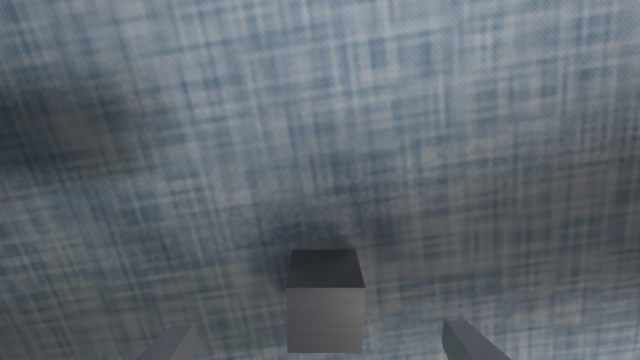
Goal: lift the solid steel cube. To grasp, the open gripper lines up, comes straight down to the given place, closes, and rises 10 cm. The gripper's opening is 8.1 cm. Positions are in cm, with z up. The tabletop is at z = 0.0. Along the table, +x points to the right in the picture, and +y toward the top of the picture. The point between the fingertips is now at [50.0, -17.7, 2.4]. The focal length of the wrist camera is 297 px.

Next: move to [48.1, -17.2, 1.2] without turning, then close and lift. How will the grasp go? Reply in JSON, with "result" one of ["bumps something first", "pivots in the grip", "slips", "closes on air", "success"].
{"result": "success"}

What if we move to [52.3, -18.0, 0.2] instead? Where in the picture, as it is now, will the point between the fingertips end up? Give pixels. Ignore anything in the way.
[376, 296]

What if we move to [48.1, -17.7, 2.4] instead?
[262, 333]

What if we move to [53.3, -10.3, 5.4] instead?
[518, 97]

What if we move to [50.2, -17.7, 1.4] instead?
[323, 310]
